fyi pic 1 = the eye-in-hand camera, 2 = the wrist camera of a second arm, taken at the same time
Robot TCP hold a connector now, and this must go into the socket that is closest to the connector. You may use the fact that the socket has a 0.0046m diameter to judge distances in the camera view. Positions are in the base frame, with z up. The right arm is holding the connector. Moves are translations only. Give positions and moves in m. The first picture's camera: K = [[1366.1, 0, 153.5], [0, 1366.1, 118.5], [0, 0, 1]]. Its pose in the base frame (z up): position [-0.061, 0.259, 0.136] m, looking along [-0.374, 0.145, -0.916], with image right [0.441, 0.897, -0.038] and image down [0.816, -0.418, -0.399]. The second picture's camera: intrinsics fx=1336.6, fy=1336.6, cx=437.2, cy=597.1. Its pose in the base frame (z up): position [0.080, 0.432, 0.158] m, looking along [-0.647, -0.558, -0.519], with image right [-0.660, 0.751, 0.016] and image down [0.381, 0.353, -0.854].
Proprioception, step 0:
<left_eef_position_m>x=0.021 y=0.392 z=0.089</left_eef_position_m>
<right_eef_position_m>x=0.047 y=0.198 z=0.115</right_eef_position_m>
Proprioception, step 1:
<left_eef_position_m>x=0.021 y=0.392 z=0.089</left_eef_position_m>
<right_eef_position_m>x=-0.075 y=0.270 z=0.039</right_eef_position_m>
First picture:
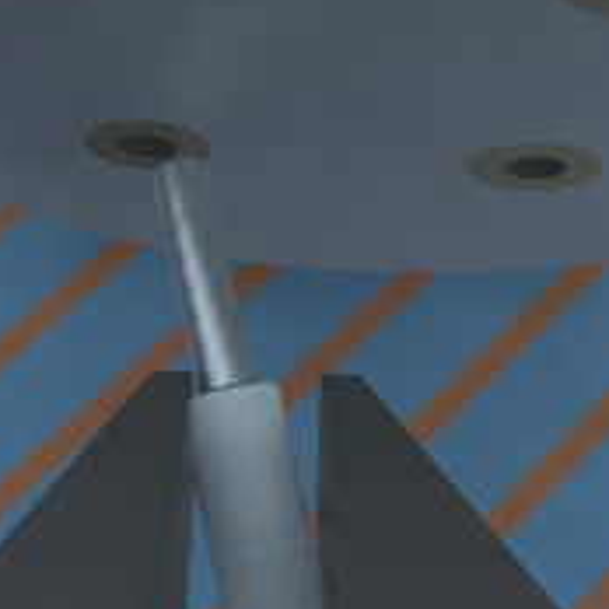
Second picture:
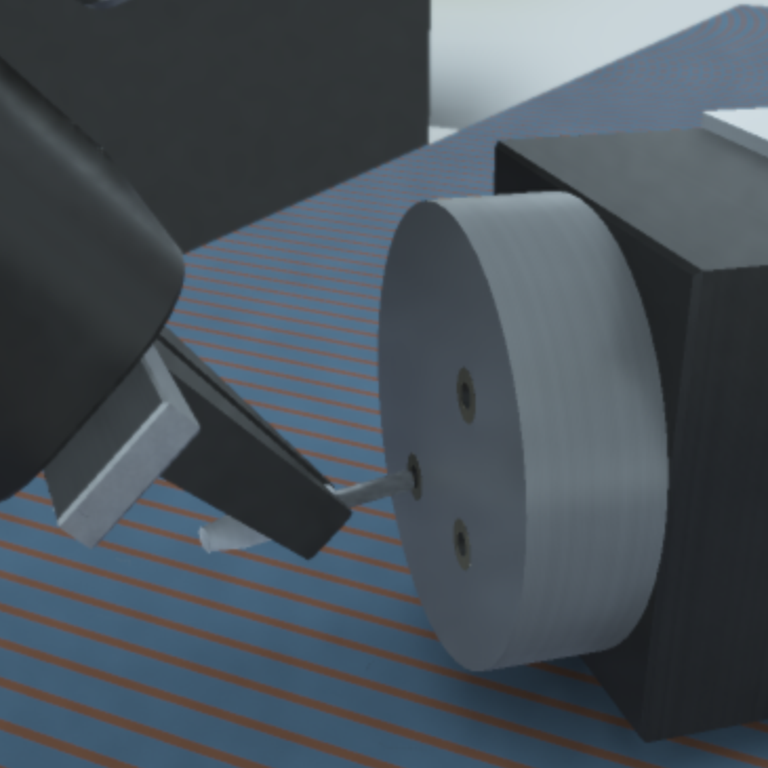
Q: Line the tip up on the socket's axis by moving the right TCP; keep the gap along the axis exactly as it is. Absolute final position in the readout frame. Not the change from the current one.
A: x=-0.076 y=0.268 z=0.038
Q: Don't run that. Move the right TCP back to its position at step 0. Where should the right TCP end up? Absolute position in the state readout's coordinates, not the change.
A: x=0.047 y=0.198 z=0.115
